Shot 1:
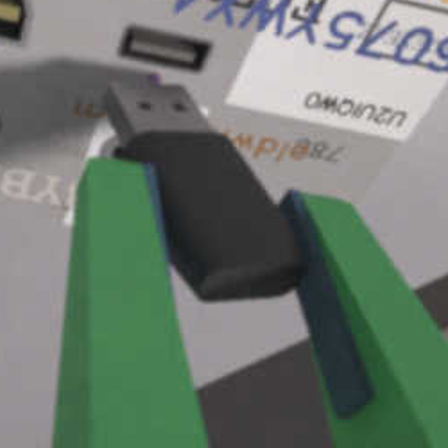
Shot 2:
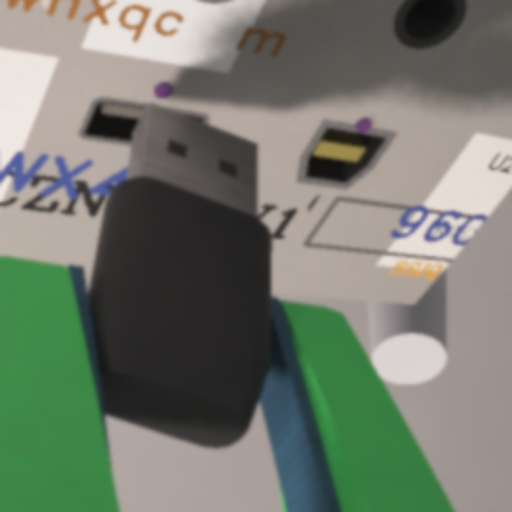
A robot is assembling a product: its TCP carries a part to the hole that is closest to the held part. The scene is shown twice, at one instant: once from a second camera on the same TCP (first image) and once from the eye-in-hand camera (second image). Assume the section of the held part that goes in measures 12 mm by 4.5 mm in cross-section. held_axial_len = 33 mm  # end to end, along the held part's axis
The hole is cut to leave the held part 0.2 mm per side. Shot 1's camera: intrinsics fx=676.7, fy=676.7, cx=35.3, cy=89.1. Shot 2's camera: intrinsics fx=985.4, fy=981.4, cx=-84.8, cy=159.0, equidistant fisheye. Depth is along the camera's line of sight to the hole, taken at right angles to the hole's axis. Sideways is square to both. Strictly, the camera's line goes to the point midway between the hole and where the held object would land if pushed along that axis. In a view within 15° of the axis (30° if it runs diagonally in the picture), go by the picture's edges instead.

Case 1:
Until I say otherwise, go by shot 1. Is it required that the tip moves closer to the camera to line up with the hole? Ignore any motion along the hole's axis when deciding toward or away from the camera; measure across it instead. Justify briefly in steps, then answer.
Shot 1: tip at [142, 94], hole at [165, 49]
Shot 2: tip at [196, 137], hole at [144, 126]
Let g be the gap along the axis, d the offset away from shot 1's camera, and s the offset to the right in shot 1
s ≈ -4.2 mm
In shot 1 it looks 5.7 mm out along the axis: 0.53 g + 0.85 d + 0.03 s = 5.7
In shot 2 it looks 2.5 mm out along the axis: 0.71 g - 0.7 d - 0.09 s = 2.5
Solving: g = 6.0 mm, d = 3.1 mm
Answer: Yes
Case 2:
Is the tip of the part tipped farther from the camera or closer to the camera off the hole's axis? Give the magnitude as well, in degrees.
Closer, 7°
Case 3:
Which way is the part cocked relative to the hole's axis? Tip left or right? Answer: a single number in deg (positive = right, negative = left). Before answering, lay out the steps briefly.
Tip at [142, 94]
30 mm back along its center line: [238, 259]
If it were straight, that would be at [162, 255]
The difference has a component of 76.2 px right
At about 9.38 px/mm, that's 76.2 / 9.38 = 8.1 mm
Its tail end leans asin(8.1 / 30) = 16° that way, so its tip points left
Answer: -16
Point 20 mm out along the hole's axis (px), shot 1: [181, 134]
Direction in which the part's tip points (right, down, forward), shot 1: [-0.23, -0.60, 0.76]
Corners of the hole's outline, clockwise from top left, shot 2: [98, 100], [205, 117], [188, 149], [82, 134]
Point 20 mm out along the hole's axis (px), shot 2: [185, 274]
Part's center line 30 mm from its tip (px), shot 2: [172, 379]
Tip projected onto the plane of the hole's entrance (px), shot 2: [182, 97]
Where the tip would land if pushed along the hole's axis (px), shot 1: [139, 71]
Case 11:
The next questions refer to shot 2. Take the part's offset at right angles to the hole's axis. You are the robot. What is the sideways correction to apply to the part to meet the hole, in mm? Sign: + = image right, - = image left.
-4.7 mm
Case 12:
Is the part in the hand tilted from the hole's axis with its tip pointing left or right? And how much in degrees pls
Right, 14°
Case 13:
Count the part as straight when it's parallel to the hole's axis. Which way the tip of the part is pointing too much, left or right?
It points too much to the right.
